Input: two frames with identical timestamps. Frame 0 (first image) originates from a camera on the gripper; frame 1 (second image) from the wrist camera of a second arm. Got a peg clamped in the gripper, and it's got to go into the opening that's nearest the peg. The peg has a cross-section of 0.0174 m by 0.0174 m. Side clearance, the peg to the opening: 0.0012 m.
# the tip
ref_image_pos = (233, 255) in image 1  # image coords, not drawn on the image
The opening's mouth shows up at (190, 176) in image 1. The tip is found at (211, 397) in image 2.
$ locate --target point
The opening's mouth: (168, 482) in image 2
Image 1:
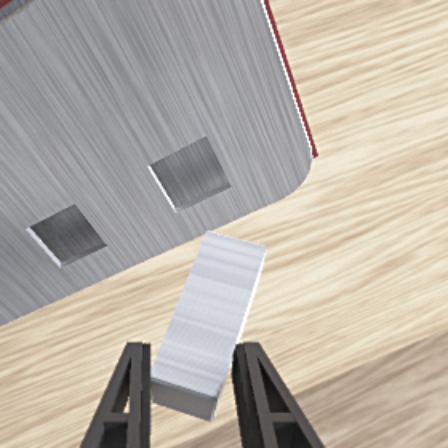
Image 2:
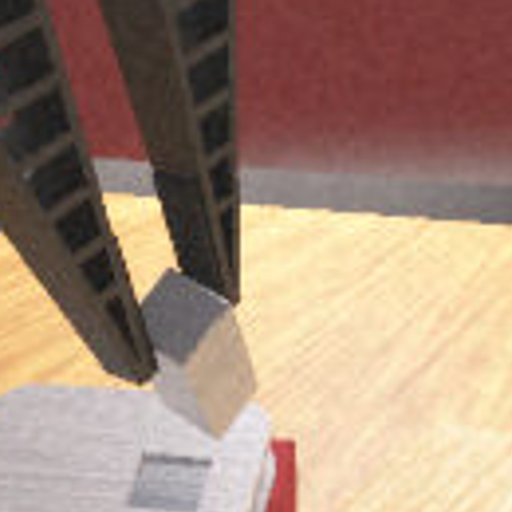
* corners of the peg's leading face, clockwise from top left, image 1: (209, 231), (264, 245), (256, 278), (206, 264)
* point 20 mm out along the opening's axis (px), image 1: (197, 214)
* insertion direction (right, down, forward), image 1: [-0.06, -0.73, 0.68]
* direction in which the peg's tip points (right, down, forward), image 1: [0.34, -0.84, 0.43]
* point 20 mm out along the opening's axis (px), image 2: (158, 426)
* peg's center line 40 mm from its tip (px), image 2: (182, 329)
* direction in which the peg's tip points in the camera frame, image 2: [0.17, 0.43, 0.88]
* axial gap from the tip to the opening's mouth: 27.0 mm
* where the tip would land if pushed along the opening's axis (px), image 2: (222, 474)
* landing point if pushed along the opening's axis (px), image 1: (220, 202)
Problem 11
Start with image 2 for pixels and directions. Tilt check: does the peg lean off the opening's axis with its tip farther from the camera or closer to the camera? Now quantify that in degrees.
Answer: farther, 27 deg
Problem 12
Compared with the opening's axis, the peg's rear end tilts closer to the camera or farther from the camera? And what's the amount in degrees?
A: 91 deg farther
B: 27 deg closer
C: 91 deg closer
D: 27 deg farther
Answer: B
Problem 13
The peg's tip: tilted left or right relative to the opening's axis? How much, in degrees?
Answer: right, 7 deg
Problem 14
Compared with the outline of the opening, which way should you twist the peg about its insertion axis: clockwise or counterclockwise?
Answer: Twist it counterclockwise.
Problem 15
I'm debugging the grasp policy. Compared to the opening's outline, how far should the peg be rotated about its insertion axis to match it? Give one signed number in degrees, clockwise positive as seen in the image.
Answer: -28°
